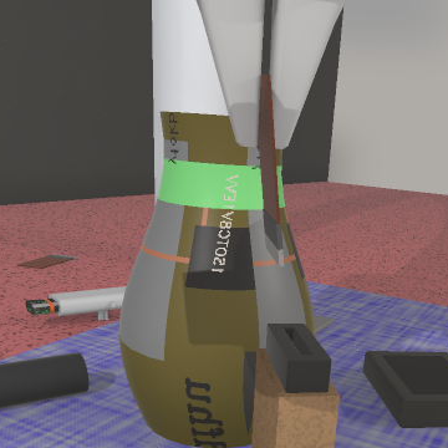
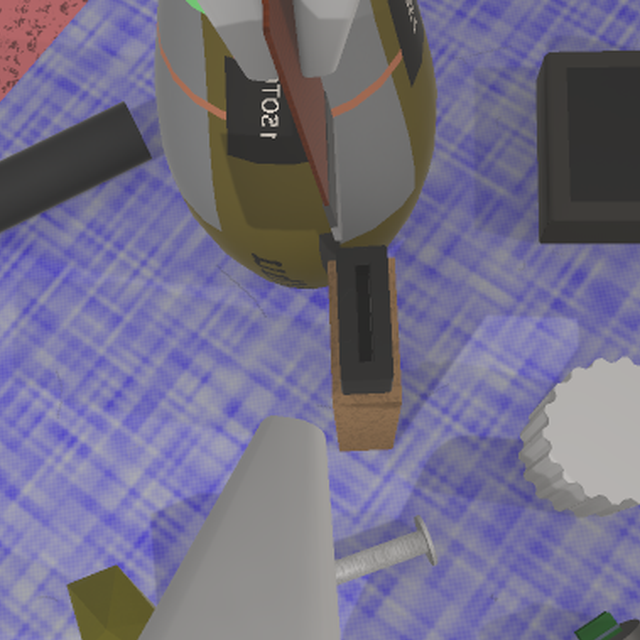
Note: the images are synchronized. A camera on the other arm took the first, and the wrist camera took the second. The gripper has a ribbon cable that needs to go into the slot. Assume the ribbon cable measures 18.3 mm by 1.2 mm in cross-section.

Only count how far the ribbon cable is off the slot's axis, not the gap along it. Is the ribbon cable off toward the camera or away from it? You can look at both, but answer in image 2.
away

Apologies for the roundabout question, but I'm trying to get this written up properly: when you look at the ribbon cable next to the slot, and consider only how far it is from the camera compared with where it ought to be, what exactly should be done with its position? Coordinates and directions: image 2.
Move it closer to the camera

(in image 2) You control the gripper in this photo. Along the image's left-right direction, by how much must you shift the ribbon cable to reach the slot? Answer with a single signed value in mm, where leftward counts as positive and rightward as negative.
-4 mm

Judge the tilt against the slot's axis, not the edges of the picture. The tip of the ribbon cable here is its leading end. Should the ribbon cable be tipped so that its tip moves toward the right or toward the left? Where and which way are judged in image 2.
Its tip should move toward the left.

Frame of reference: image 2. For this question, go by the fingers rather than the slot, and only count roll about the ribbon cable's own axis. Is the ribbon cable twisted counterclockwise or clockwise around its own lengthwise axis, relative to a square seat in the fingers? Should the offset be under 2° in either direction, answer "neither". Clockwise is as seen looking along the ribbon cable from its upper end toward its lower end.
neither

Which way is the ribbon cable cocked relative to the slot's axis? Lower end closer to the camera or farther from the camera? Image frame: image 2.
Farther

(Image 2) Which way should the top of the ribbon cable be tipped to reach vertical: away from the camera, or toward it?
away
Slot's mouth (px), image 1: (297,340)
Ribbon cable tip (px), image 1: (274,256)
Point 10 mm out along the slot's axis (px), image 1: (300,300)
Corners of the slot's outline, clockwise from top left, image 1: (283,327), (293,327), (312,354), (301,355)
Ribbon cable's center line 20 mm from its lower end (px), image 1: (268,172)
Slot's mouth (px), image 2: (364,312)
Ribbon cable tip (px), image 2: (336,188)
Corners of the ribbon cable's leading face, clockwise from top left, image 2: (330,137), (337,136), (342,240), (335,241)
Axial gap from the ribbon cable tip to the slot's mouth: 17 mm
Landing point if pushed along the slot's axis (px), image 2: (340,248)
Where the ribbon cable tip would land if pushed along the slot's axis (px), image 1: (270,323)

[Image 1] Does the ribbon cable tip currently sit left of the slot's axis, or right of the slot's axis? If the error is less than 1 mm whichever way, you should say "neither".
Left
